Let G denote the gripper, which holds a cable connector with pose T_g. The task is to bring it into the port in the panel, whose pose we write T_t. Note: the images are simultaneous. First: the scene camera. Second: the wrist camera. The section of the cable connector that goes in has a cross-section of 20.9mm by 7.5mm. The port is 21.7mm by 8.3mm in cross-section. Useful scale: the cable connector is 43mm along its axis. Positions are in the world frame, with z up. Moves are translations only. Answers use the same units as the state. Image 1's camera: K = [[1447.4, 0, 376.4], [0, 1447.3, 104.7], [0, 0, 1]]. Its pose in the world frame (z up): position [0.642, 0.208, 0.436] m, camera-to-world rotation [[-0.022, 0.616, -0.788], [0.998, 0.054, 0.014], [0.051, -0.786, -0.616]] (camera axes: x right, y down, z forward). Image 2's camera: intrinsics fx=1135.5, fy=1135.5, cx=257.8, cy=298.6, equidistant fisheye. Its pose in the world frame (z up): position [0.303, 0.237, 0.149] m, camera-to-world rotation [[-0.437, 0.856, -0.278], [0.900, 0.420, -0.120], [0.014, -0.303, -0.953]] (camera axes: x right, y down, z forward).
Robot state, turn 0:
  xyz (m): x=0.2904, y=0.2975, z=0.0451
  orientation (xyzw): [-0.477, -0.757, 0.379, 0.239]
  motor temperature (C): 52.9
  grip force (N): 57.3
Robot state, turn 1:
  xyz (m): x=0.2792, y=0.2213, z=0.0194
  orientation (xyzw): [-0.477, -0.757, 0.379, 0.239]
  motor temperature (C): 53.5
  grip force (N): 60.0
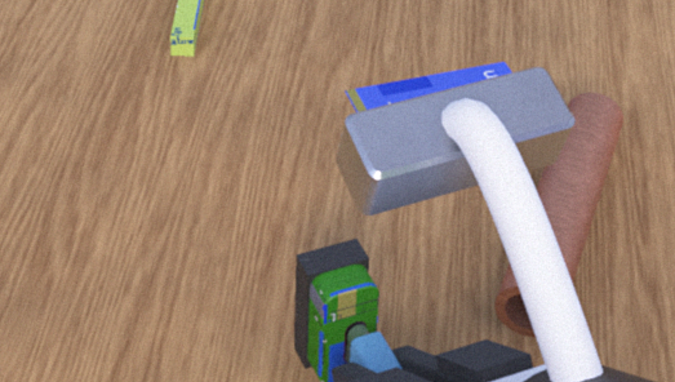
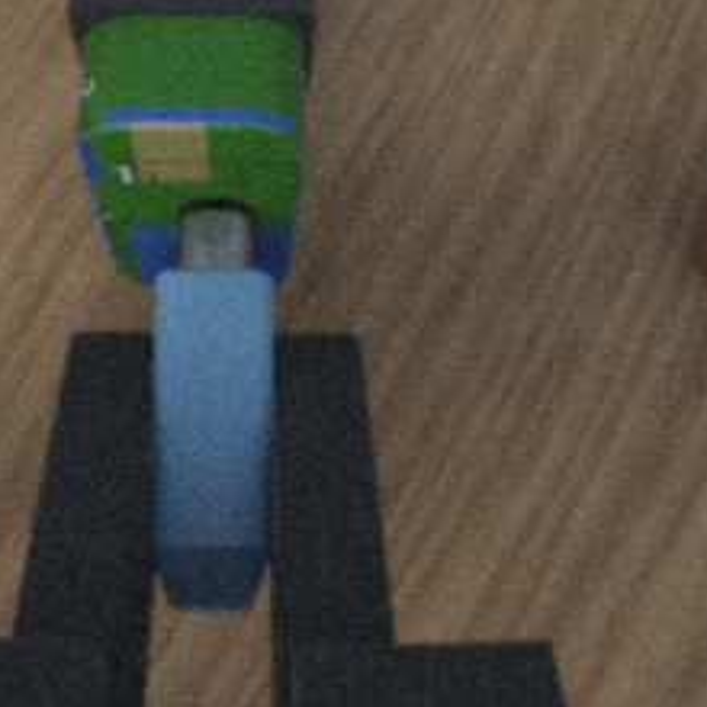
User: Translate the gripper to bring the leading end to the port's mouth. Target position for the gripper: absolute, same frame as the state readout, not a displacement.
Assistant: x=0.2783, y=0.2208, z=0.0194
